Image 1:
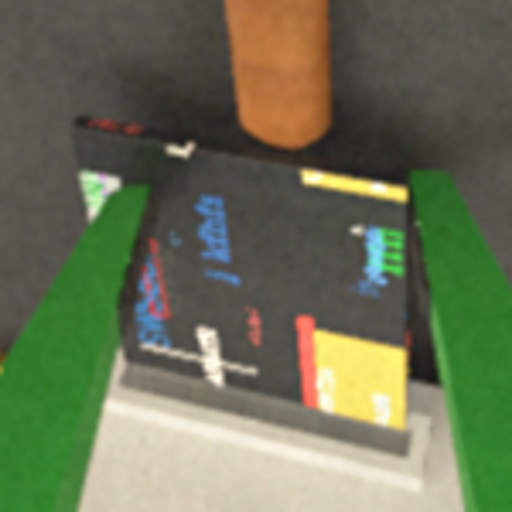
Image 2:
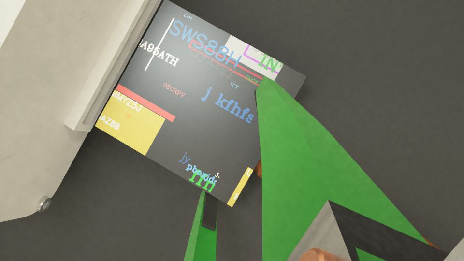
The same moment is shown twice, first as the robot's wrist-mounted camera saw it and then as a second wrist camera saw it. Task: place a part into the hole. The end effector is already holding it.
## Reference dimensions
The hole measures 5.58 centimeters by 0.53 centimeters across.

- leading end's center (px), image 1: [262, 387]
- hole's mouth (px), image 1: [261, 406]
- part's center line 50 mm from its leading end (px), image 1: [239, 193]
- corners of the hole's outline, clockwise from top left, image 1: [128, 359], [414, 429], [407, 459], [116, 385]
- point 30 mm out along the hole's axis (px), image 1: [239, 317]
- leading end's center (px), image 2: [130, 63]
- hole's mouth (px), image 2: [121, 58]
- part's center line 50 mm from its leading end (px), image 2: [246, 129]
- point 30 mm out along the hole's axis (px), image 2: [189, 96]
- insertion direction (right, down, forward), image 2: [-0.85, -0.48, 0.20]
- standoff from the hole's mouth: 2.9 mm
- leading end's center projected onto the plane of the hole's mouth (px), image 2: [124, 59]
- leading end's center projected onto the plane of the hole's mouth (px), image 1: [264, 395]

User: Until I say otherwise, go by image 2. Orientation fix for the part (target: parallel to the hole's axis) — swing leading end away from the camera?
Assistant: yes

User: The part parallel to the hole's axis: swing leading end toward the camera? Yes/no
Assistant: no

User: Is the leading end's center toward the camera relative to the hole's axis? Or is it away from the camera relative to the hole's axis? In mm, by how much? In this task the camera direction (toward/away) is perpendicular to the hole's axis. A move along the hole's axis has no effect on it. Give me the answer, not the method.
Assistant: away, 2.2 mm

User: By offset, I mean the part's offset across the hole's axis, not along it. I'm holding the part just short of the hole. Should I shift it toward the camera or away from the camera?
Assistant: I should shift it toward the camera.

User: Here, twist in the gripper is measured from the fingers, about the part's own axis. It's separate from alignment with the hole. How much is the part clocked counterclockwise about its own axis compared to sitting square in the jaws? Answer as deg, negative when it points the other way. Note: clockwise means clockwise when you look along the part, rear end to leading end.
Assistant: -18

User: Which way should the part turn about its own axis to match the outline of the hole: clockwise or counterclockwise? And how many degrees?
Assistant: 0 degrees

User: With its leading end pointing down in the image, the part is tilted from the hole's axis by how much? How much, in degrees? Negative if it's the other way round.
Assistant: 0

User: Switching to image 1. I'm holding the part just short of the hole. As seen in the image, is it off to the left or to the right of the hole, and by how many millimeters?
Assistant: To the right, 1.0 mm

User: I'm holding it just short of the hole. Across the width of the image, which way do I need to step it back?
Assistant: To the left.

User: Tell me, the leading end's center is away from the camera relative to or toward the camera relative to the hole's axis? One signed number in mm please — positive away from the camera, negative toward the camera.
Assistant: 1.9

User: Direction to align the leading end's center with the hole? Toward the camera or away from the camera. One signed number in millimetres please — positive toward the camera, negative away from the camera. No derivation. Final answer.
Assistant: 1.9
